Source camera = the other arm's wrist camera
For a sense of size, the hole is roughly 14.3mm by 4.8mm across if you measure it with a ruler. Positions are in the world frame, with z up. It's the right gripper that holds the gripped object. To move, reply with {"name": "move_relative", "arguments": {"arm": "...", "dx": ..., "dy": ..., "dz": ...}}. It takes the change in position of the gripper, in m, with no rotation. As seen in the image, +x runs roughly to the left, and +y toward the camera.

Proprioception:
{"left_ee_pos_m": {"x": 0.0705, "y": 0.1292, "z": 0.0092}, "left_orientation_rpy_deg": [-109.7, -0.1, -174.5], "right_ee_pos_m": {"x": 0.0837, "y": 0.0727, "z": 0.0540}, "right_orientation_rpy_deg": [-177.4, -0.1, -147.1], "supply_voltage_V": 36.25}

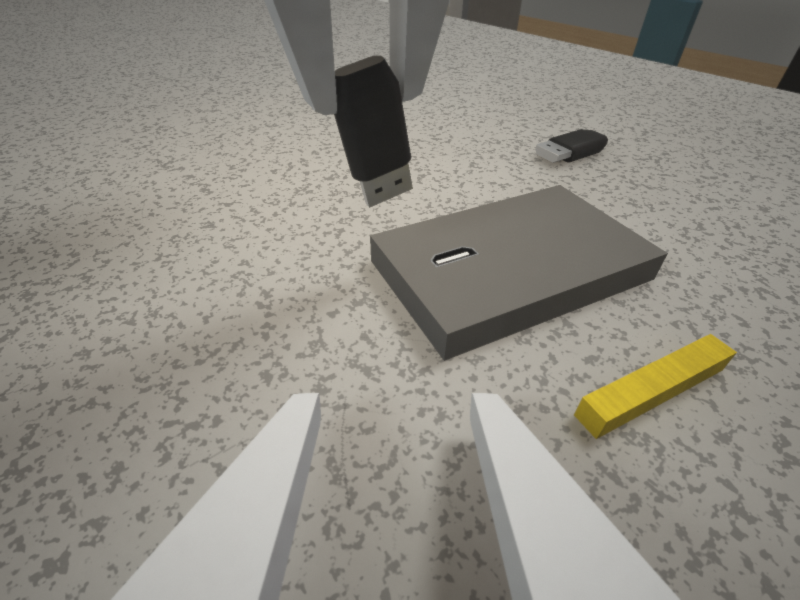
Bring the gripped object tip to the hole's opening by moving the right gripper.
{"name": "move_relative", "arguments": {"arm": "right", "dx": -0.0203, "dy": 0.0030, "dz": -0.0178}}
